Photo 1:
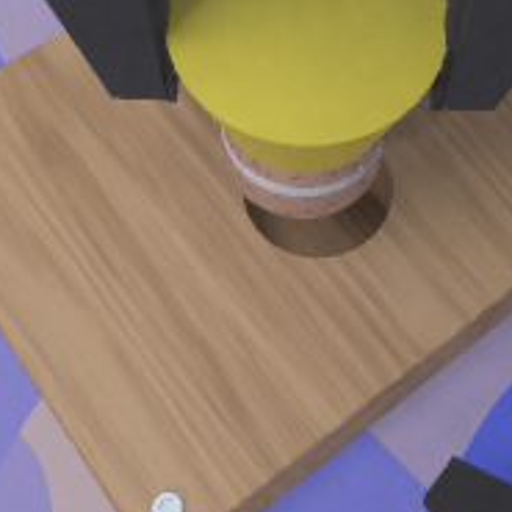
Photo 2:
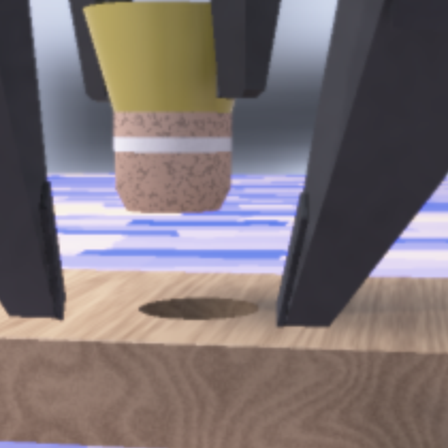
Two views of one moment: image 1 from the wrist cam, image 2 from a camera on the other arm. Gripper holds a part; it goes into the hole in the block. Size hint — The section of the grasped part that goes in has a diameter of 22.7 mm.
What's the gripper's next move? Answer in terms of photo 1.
Shift the part 2.6 mm to the right and 4.4 mm further from the camera. Then push it straight in.
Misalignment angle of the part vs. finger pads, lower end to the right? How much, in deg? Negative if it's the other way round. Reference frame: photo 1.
0
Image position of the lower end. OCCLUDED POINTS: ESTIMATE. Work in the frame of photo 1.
(302, 157)
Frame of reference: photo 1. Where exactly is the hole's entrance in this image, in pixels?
(318, 186)
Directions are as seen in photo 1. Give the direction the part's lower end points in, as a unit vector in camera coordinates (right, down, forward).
[-0.09, 0.54, 0.84]
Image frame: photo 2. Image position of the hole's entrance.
(199, 308)
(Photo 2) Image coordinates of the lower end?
(173, 209)
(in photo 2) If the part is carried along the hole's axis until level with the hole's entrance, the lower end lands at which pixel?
(174, 308)
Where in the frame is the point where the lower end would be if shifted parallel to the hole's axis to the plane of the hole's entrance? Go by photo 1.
(300, 210)
